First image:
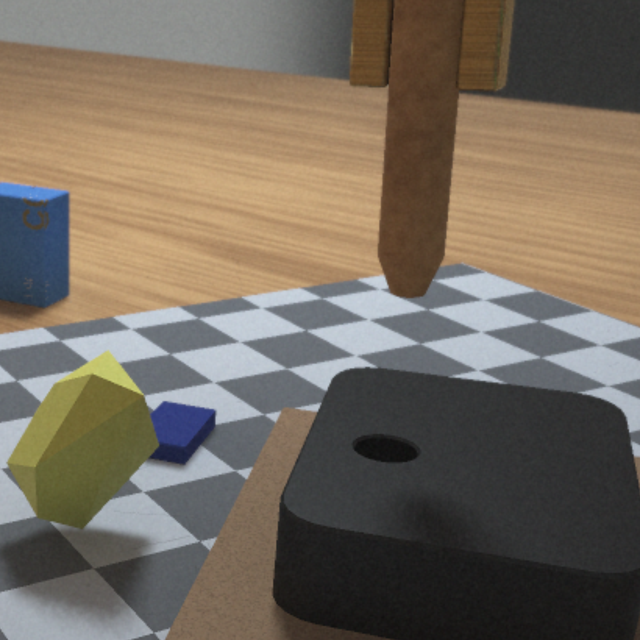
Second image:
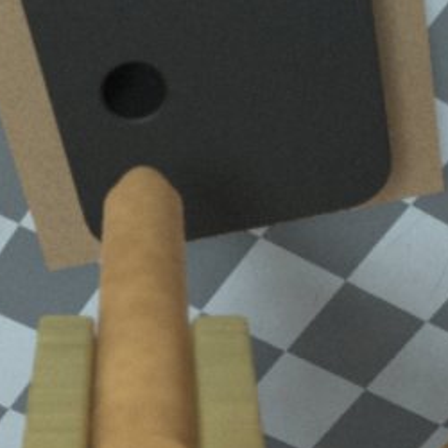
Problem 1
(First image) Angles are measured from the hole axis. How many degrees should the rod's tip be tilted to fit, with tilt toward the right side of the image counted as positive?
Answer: -2°

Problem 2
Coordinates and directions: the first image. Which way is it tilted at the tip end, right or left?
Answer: right

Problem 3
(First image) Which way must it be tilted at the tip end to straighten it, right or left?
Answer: left
